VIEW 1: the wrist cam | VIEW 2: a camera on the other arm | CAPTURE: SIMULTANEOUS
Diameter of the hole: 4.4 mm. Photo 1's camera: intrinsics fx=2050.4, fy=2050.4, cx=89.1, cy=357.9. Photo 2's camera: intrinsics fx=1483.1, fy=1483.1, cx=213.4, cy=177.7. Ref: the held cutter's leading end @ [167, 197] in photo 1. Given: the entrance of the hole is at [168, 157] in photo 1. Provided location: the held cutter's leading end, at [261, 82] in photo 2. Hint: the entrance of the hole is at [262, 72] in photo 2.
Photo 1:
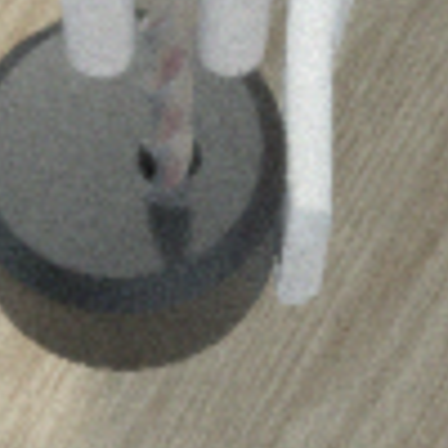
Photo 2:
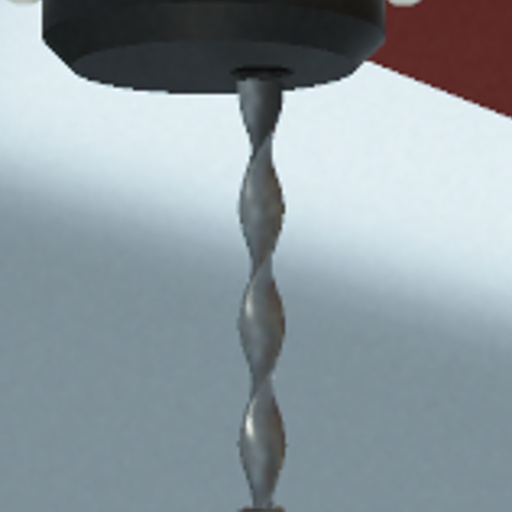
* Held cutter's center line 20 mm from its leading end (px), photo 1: [166, 86]
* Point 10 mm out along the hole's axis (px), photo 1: [168, 103]
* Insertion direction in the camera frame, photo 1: [0.04, 0.31, 0.95]
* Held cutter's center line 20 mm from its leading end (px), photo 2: [262, 331]
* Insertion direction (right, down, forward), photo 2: [0.00, -0.99, 0.12]
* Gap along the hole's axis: 0.1 mm
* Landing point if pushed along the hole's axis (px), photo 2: [261, 80]
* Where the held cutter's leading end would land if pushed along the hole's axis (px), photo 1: [167, 198]

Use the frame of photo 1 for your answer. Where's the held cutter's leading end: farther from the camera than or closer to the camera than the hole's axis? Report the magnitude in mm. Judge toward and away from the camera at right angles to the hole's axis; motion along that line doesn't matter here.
3.4 mm closer

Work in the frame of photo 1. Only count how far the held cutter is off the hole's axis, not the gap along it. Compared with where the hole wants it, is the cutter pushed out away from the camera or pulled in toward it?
Pulled in
